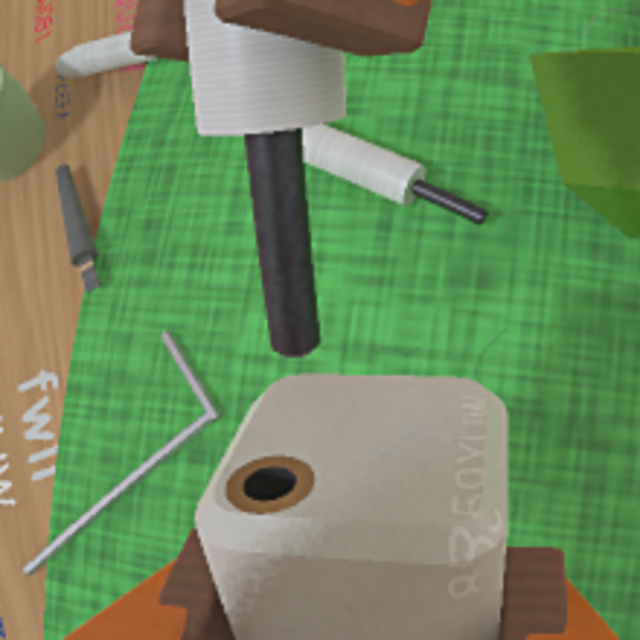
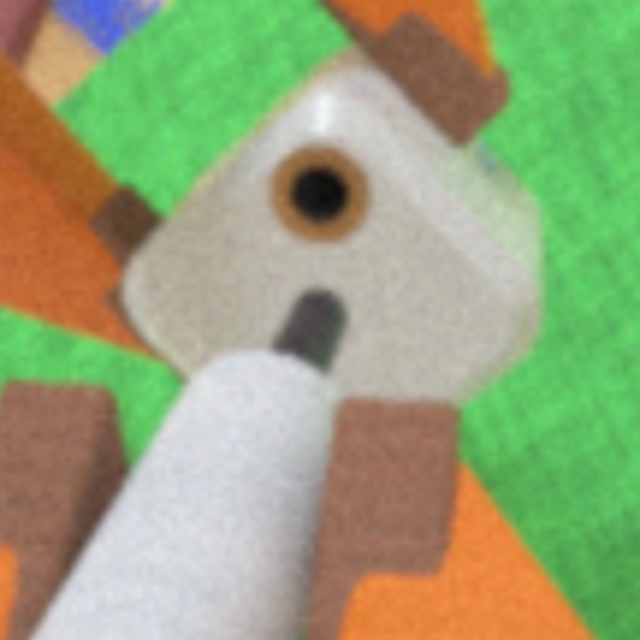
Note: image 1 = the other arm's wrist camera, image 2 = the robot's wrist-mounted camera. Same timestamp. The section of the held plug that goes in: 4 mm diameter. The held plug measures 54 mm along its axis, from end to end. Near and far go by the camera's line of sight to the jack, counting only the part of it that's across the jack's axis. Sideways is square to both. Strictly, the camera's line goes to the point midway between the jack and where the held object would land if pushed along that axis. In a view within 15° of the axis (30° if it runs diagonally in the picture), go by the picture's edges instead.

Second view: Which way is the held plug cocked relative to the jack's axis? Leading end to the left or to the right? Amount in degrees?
1° right
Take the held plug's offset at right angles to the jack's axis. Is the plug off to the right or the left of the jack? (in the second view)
It's off to the right.
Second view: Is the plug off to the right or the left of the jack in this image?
The right
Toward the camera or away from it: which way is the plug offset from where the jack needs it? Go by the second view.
Away
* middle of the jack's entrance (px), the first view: x=269, y=483
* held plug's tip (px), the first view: x=296, y=349
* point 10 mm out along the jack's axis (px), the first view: x=248, y=377
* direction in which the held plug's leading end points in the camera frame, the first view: [0.01, 0.79, 0.61]
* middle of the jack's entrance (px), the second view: x=319, y=194
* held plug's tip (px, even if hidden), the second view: x=321, y=313
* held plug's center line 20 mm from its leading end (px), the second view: x=257, y=453
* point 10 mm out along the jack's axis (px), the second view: x=295, y=240
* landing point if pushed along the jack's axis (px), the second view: x=341, y=262
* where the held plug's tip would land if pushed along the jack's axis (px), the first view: x=311, y=449
